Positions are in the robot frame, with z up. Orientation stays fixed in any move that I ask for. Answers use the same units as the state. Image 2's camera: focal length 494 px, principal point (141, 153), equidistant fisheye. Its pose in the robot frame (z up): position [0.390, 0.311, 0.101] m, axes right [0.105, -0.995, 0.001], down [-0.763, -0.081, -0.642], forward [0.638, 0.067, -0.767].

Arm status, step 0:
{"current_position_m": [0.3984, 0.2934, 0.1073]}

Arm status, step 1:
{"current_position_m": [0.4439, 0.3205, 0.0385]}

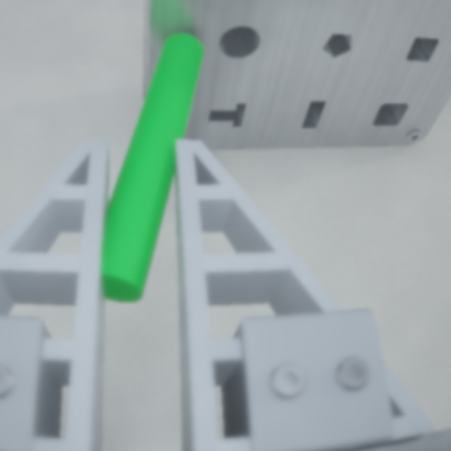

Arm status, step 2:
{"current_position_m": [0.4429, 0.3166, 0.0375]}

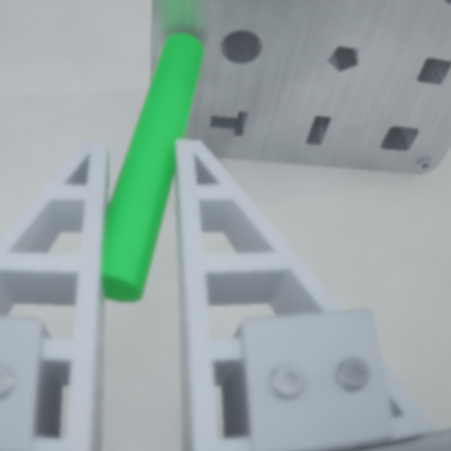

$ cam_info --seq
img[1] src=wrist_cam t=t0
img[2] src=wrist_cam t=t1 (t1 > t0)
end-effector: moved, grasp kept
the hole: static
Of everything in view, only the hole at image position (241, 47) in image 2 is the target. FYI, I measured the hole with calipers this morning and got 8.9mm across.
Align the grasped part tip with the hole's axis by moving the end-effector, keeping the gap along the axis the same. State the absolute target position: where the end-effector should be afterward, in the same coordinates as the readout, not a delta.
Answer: [0.4429, 0.3044, 0.0385]

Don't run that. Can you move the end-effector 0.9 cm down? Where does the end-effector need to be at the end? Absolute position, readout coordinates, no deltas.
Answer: [0.4429, 0.3166, 0.0285]
